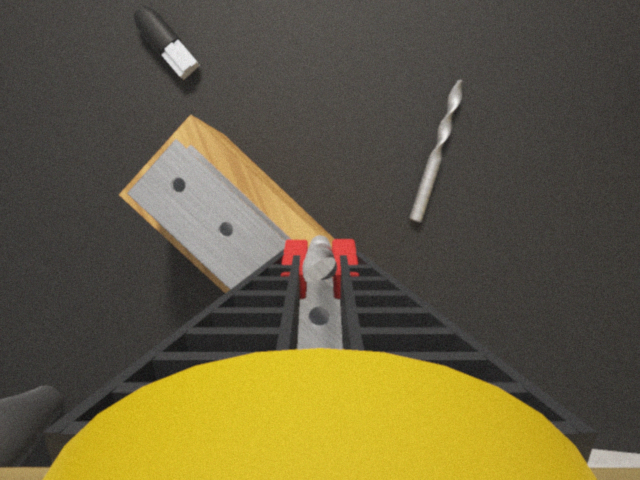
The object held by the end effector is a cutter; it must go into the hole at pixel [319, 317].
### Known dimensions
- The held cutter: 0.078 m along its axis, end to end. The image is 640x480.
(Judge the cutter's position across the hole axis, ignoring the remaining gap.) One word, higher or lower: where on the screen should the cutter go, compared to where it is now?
lower
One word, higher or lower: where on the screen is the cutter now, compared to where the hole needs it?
higher
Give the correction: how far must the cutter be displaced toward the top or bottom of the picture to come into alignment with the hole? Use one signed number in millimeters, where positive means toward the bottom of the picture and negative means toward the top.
+29.4 mm
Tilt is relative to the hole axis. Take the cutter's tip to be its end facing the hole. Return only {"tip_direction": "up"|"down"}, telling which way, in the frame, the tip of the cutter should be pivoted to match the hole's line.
{"tip_direction": "up"}
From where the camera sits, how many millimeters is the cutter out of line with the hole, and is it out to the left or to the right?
0.7 mm, to the right
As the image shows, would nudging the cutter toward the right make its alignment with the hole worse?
Yes
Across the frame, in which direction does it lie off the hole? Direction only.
right
